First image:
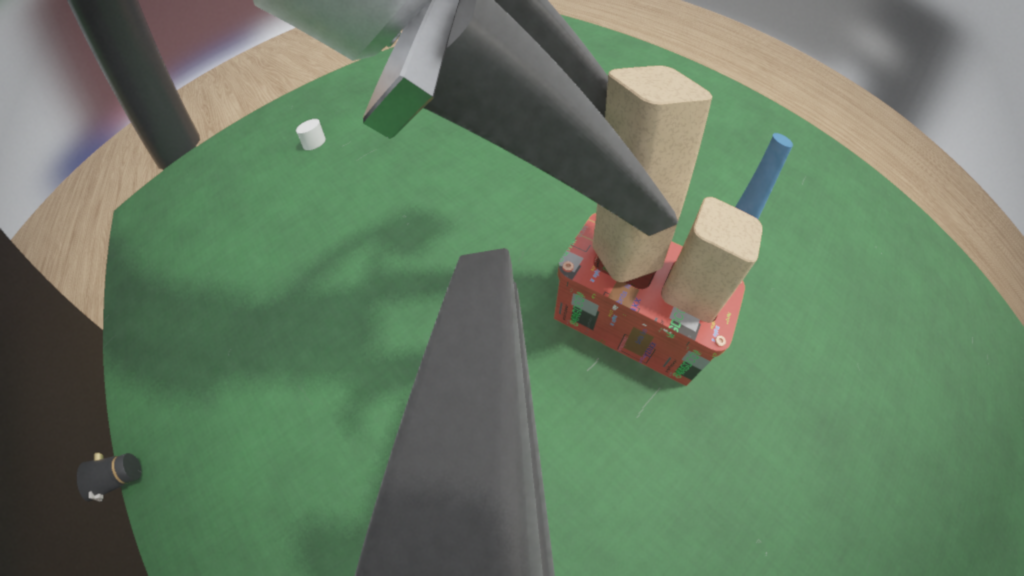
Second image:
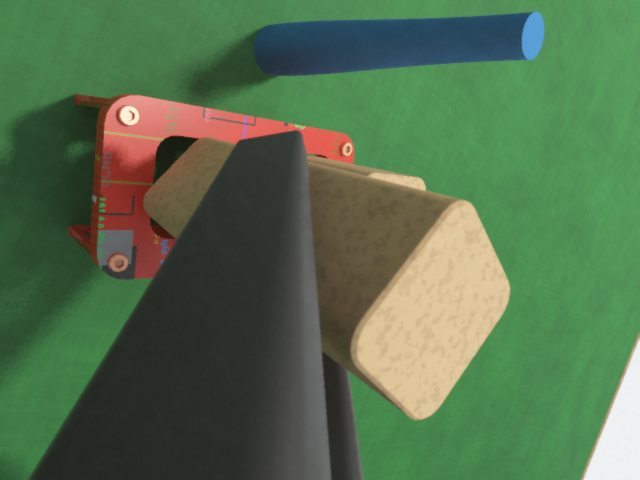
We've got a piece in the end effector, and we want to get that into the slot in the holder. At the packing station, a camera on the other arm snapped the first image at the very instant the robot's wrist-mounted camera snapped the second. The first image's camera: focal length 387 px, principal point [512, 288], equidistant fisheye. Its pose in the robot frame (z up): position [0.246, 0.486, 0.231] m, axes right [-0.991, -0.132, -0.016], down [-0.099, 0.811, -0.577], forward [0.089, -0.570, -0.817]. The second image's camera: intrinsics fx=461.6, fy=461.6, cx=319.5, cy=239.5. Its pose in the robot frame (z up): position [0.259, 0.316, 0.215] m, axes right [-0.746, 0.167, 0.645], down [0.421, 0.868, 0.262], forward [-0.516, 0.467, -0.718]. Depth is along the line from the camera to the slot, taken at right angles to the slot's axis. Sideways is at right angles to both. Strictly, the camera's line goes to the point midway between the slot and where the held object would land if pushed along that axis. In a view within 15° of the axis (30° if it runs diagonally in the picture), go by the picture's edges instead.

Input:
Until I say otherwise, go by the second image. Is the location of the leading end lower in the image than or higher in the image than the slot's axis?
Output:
Lower
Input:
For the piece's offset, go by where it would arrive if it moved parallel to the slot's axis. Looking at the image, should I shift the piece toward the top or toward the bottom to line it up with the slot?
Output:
Shift it toward the top of the image.
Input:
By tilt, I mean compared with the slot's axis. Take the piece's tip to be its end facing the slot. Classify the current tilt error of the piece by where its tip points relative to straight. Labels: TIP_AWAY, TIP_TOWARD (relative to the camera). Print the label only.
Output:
TIP_AWAY
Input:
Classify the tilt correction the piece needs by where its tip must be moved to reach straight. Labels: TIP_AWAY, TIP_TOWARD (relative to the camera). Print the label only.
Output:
TIP_TOWARD
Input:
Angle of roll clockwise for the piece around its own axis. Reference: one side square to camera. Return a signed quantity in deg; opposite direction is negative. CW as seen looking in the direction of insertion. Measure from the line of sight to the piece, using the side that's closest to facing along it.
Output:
17
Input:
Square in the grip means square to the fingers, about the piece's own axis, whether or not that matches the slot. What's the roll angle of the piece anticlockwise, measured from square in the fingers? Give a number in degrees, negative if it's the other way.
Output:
19
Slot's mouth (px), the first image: [628, 258]
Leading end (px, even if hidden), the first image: [627, 254]
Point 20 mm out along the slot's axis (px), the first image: [638, 230]
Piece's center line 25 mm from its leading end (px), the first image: [636, 216]
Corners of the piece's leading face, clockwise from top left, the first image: [590, 242], [637, 229], [665, 267], [616, 284]
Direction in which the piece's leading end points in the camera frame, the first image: [0.07, 0.60, 0.80]
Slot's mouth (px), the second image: [202, 190]
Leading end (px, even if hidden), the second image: [205, 199]
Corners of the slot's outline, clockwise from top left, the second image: [157, 132], [251, 145], [239, 237], [148, 239]
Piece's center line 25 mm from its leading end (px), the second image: [245, 219]
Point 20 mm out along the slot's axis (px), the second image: [236, 203]
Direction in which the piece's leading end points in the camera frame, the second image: [-0.60, -0.27, 0.76]
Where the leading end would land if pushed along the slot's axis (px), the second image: [198, 196]
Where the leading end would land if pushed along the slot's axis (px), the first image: [625, 260]
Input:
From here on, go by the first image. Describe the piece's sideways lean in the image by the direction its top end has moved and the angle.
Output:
Left, 4°
